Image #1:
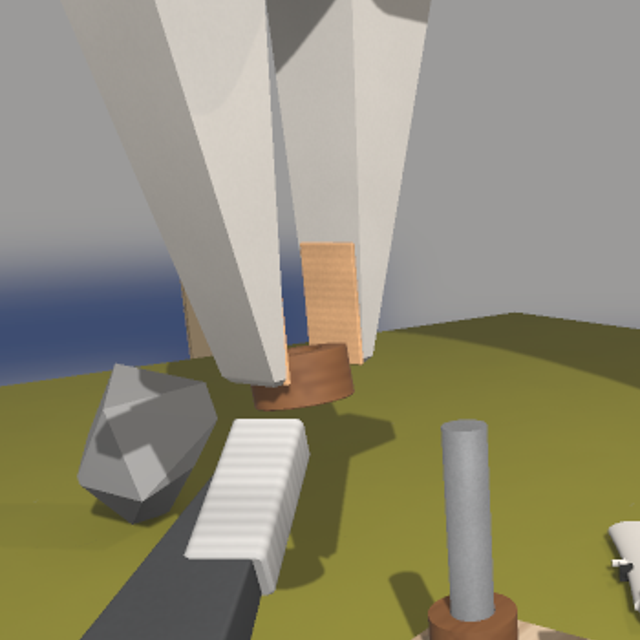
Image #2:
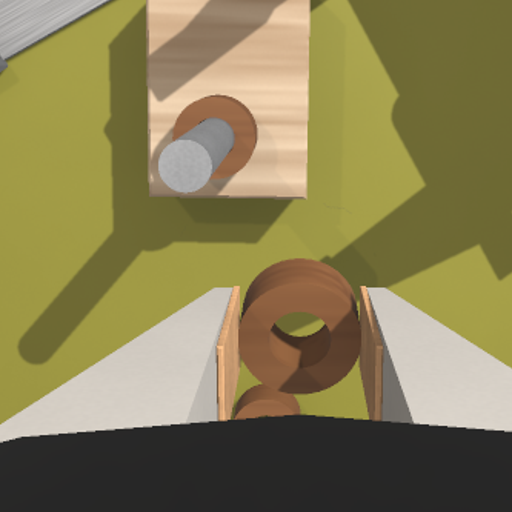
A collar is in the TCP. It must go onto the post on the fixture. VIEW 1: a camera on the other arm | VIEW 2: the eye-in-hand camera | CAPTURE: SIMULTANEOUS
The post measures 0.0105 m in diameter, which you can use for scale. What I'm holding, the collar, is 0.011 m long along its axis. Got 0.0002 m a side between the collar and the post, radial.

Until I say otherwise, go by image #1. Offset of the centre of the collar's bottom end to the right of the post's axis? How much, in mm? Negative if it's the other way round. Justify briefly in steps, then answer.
Leading end at [305, 400], post at [464, 425]
Gap along the axis ≈ 8.3 mm
Pushed straight on, it lands at [309, 436]
Its miss has a component of 155.4 px to the left
Scale that way ≈ 4.48 px/mm
Offset = 155.4 / 4.48 = 34.7 mm
Answer: -34.7
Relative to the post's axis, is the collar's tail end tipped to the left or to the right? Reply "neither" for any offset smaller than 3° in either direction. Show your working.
Leading end at [305, 400]
10 mm back along its center line: [297, 355]
If it were straight, that would be at [301, 355]
The difference has a component of 4.1 px to the left
At about 4.71 px/mm, that's 4.1 / 4.71 = 0.9 mm
Its tail end leans asin(0.9 / 10) = 5° that way, so its leading end points to the right
Answer: Left
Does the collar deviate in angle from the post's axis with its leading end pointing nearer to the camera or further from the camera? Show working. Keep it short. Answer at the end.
If it were straight, the collar would be seen about 77° from end-on
It's seen about 82° from end-on
Its tail end leans 82 - 77 = 5° further from the camera, so its leading end points nearer to the camera
Answer: Nearer
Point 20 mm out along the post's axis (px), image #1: [459, 338]
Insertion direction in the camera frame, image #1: [0.03, 0.97, 0.26]
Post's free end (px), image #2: [185, 166]
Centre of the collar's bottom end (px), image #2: [299, 310]
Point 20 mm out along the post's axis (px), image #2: [165, 184]
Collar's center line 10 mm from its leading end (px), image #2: [299, 337]
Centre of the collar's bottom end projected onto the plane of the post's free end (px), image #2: [299, 295]
